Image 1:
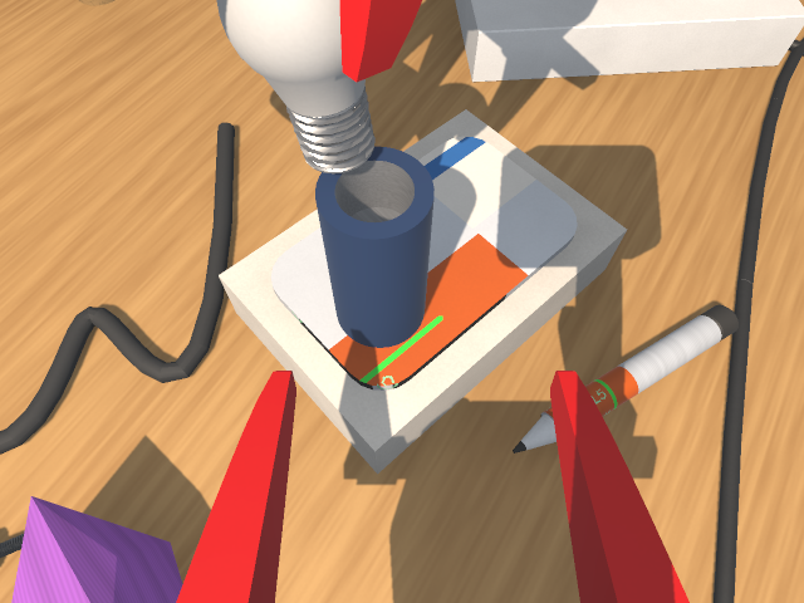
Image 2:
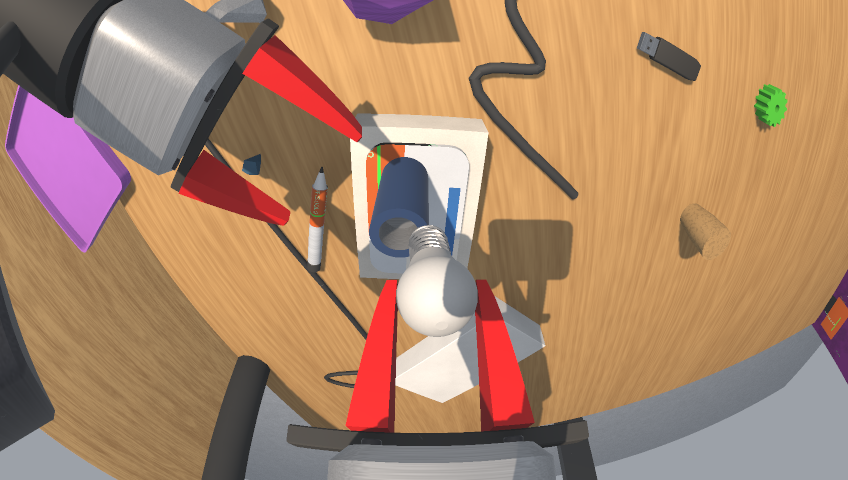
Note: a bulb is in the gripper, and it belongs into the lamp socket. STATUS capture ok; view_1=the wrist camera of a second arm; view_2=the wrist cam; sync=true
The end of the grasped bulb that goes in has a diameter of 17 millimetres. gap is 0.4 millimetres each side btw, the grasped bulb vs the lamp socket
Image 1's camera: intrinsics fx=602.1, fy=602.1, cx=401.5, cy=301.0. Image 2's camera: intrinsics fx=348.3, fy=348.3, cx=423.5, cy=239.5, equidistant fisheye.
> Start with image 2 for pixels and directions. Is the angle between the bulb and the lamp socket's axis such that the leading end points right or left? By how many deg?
left, 5°
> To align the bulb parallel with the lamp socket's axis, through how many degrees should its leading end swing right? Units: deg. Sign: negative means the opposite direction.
5
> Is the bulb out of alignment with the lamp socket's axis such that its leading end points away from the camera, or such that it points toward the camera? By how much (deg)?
away, 4°
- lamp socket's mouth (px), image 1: (374, 190)
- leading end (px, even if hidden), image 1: (339, 147)
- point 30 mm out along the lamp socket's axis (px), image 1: (369, 80)
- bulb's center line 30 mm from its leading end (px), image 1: (308, 29)
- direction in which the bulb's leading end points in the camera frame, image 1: [0.10, 0.50, 0.86]
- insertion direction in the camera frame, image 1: [-0.01, 0.50, 0.87]
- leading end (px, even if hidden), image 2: (427, 240)
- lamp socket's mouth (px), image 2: (399, 234)
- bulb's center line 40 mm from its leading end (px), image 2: (438, 305)
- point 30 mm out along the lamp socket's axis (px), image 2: (394, 282)
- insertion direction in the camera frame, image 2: [0.00, -0.60, 0.80]
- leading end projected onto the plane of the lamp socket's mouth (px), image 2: (427, 236)
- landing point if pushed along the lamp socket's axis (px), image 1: (340, 157)
